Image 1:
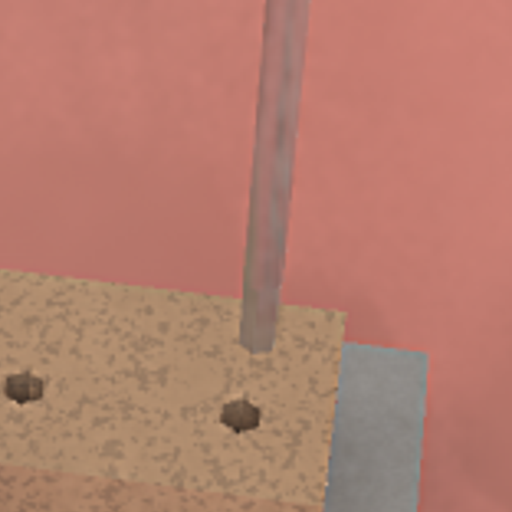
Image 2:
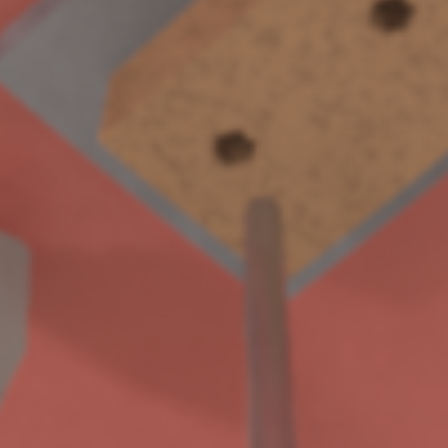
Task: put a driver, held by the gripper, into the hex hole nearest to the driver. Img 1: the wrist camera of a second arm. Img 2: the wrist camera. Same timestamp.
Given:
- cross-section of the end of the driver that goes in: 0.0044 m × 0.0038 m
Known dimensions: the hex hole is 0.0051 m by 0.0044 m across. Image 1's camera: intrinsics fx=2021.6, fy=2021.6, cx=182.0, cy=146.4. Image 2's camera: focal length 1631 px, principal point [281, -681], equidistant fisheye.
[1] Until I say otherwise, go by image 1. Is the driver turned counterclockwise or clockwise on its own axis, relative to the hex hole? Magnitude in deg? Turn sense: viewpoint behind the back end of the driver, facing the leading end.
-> 7 deg clockwise
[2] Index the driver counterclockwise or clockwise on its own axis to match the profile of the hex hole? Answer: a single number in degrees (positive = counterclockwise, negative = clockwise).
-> 7
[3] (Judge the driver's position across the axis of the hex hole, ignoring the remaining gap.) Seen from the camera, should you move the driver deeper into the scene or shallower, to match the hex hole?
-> Shallower
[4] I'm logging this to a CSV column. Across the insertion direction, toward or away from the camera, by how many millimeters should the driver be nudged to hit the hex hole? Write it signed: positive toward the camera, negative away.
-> 5.3
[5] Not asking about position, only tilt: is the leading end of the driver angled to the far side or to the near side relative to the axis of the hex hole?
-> Near side
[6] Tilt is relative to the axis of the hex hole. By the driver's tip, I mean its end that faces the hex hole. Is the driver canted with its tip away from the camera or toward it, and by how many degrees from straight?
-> Tip toward the camera, 2°
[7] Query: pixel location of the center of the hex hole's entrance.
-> [240, 412]
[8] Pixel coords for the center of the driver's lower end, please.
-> [257, 342]
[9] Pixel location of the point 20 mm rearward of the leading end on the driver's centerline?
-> [269, 207]
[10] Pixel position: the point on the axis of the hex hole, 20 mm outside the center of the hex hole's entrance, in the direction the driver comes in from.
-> [249, 286]
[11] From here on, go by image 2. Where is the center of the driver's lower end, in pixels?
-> [262, 209]
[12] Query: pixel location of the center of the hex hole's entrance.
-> [234, 150]
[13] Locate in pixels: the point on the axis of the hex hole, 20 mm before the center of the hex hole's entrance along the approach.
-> [231, 244]
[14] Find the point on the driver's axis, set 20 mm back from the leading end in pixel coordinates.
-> [266, 315]
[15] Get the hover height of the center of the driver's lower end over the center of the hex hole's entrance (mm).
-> 5.9
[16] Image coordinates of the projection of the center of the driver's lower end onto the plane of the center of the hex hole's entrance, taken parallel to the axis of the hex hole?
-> [262, 182]
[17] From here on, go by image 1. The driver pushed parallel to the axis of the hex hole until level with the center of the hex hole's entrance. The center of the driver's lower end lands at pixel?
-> [254, 378]
